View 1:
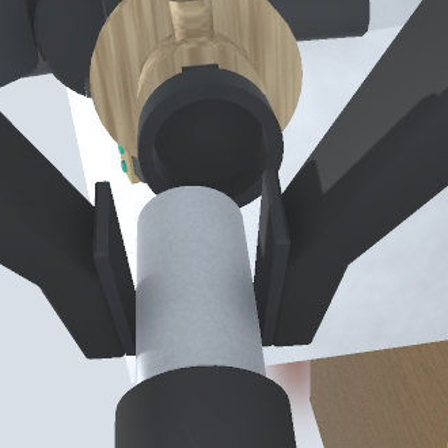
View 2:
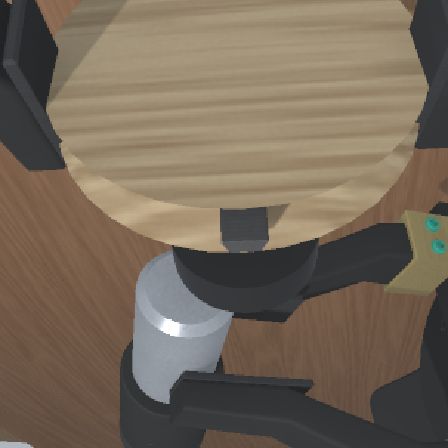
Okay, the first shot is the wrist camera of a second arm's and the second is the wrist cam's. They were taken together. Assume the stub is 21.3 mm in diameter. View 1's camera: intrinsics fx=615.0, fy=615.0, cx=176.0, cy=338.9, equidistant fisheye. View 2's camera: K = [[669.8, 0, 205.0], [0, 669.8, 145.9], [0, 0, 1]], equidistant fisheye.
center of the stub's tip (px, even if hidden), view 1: (189, 219)
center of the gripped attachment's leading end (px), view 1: (211, 152)
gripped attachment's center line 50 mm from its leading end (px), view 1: (195, 74)
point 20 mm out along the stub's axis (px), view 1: (185, 160)
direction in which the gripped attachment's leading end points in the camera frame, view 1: [0.03, 0.68, -0.73]
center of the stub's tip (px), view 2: (187, 287)
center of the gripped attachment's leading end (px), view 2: (245, 249)
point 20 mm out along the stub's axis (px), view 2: (197, 232)
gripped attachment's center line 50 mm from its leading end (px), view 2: (235, 68)
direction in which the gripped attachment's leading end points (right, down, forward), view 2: [0.08, 0.65, 0.76]
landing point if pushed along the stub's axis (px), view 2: (240, 267)
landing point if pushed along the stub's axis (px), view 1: (213, 174)

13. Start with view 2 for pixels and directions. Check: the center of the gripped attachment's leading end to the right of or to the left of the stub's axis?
right

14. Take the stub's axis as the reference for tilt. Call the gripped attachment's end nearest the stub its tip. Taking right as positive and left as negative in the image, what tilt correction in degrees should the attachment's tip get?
-10°

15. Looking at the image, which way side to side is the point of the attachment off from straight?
Right

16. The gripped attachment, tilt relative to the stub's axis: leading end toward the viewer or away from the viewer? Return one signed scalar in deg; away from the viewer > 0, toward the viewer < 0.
3

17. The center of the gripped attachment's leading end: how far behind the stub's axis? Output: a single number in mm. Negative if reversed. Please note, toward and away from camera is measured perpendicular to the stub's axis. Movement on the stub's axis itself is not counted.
7.8

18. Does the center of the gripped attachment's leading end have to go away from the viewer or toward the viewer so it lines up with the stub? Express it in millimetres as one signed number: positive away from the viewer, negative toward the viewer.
-7.8
